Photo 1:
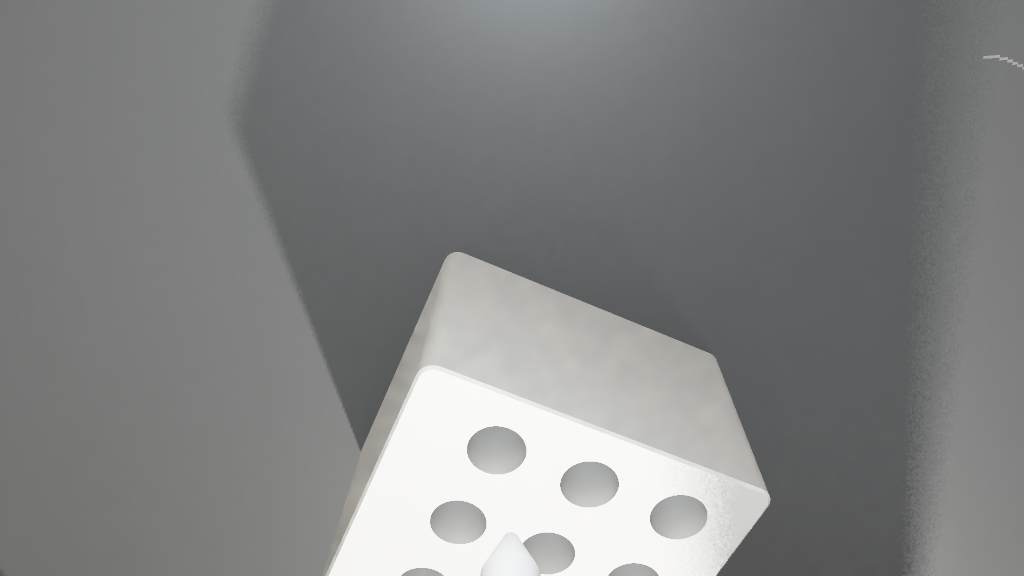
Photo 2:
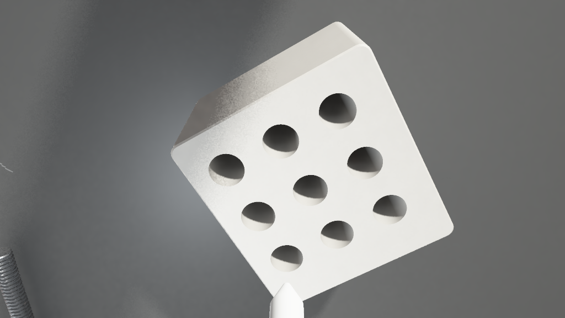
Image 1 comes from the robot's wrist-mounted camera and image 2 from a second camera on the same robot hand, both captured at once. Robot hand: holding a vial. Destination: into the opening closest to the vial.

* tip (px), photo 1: [510, 537]
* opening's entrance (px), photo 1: [496, 450]
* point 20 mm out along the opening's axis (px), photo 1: [490, 541]
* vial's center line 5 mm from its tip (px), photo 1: [510, 563]
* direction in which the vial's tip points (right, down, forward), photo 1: [0.00, -0.42, 0.91]
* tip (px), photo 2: [286, 285]
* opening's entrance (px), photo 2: [286, 258]
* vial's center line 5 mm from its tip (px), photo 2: [286, 299]
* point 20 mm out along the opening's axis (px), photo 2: [289, 307]
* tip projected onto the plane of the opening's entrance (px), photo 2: [285, 247]
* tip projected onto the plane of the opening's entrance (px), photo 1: [513, 464]

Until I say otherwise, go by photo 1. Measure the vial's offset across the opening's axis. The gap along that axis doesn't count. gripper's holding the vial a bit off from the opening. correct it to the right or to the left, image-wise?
to the left

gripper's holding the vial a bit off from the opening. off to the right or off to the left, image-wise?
to the right

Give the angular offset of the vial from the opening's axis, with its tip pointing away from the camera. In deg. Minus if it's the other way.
2

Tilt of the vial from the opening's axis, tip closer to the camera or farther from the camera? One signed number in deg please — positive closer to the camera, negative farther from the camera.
-2

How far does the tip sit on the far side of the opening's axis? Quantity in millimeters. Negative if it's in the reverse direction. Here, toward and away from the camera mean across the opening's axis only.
2.6

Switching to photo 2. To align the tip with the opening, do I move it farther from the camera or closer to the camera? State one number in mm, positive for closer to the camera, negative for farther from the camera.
-3.8
